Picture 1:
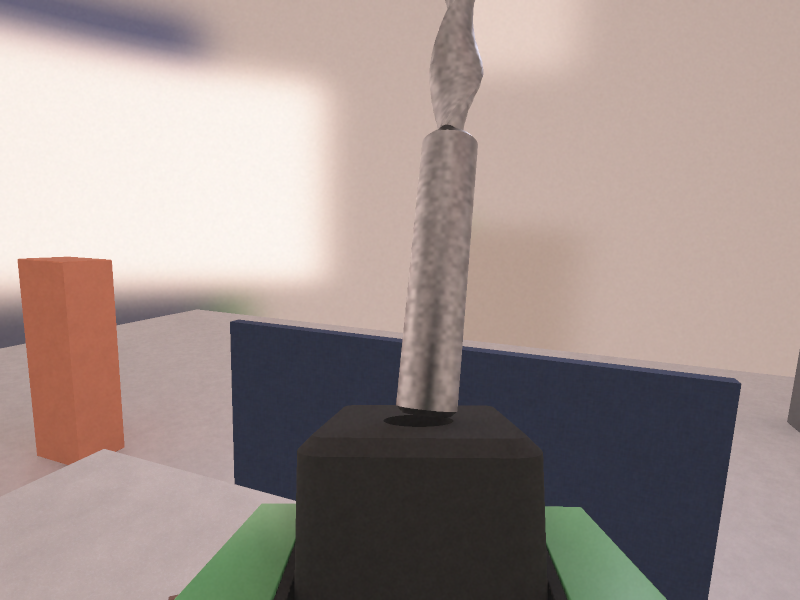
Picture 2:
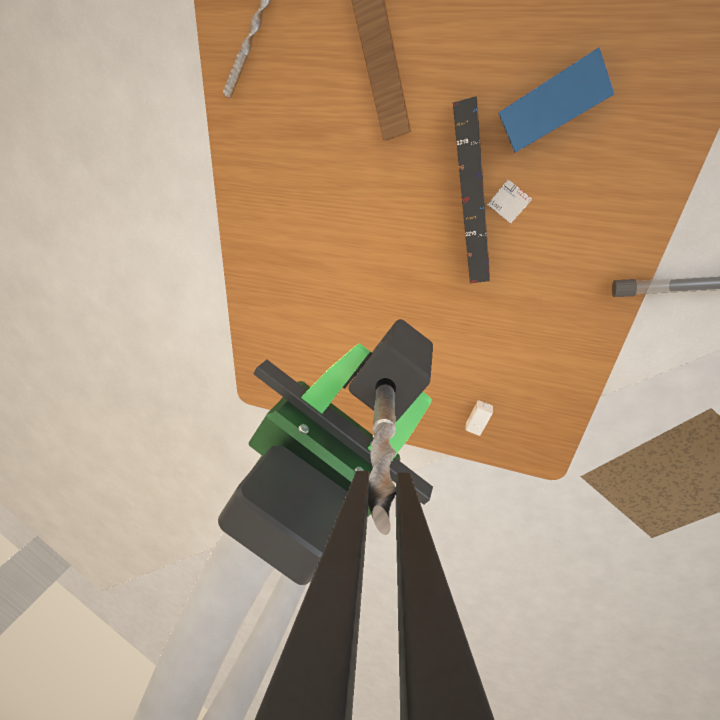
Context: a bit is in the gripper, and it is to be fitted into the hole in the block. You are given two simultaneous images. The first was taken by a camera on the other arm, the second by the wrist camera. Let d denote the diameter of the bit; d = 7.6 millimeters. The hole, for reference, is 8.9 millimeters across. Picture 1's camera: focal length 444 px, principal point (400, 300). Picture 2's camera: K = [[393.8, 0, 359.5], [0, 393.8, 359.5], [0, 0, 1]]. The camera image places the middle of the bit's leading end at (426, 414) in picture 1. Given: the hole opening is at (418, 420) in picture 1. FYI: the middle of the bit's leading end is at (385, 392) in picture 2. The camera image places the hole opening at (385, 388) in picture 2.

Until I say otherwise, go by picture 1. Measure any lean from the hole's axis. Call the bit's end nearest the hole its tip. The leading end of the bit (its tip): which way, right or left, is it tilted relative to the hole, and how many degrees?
Left, 6°

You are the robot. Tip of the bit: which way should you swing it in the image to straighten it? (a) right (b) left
a

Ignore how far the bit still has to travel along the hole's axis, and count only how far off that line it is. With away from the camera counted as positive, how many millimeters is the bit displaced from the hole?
-1.4 mm

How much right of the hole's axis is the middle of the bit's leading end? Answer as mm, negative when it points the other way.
+0.9

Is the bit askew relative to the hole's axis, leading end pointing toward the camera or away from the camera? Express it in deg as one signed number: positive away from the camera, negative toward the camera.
-4

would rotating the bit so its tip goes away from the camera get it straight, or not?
yes
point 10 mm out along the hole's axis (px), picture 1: (417, 341)
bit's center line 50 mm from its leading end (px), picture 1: (457, 54)
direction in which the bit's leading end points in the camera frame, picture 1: [-0.10, 0.98, -0.16]
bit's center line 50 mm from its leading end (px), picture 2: (383, 449)
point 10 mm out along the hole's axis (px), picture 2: (382, 396)
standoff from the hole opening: 1.0 mm
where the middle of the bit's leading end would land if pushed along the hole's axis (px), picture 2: (385, 391)
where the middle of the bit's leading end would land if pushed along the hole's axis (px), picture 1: (426, 422)
